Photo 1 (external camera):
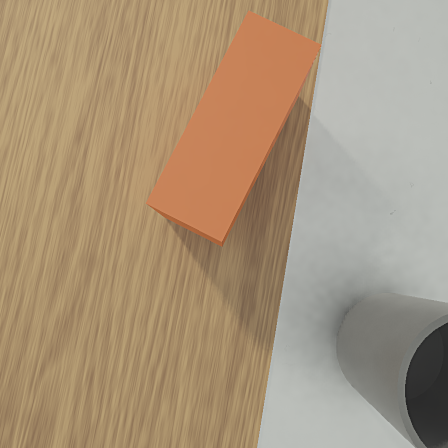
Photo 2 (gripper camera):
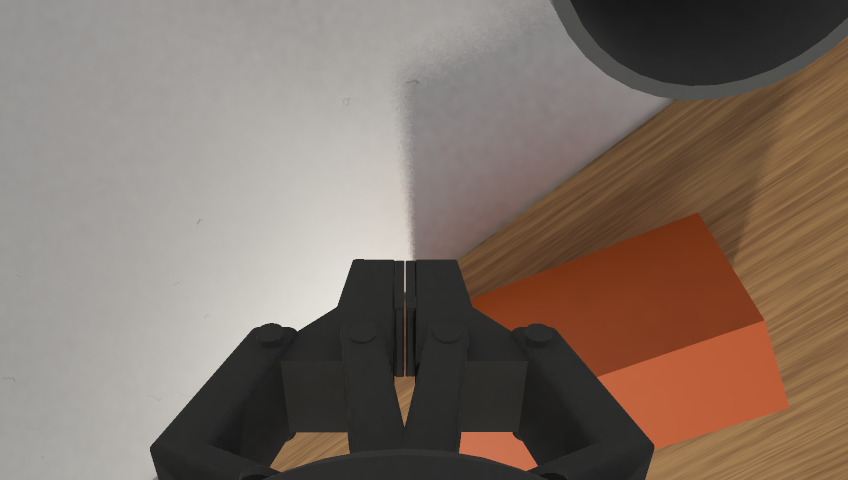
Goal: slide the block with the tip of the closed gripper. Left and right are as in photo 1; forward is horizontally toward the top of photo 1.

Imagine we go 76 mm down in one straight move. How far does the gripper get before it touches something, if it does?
All the way
